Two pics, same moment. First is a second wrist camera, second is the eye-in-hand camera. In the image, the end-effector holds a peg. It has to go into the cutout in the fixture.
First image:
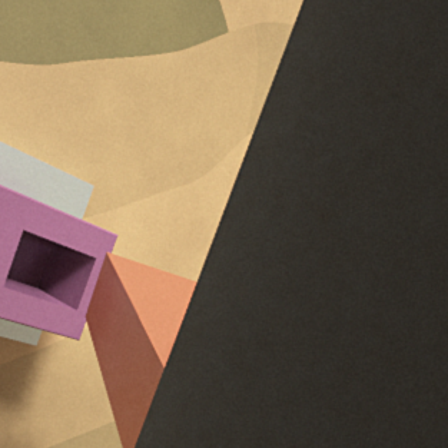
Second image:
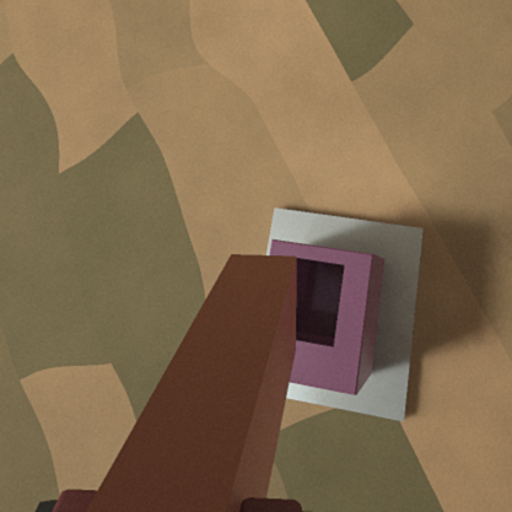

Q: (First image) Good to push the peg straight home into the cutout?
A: Not yet. Swing the peg's back end 11.3° toward the top of the picture and 21.0° to the far side, pivoting on its tip. Turn it 5.4° clockwise, as seen from its back end. Shift the peg 0.47 cm toward the bottom of the picture. Then push it straight in.
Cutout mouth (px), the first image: (51, 272)
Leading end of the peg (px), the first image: (143, 299)
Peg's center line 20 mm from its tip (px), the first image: (156, 323)
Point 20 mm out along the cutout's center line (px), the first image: (82, 288)
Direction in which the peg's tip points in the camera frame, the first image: [-0.25, -0.42, 0.87]
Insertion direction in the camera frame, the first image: [-0.62, -0.37, 0.69]
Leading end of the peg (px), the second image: (263, 302)
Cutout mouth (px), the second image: (313, 301)
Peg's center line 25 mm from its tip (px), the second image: (246, 350)
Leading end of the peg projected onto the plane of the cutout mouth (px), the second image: (300, 297)
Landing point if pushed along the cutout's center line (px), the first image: (57, 258)
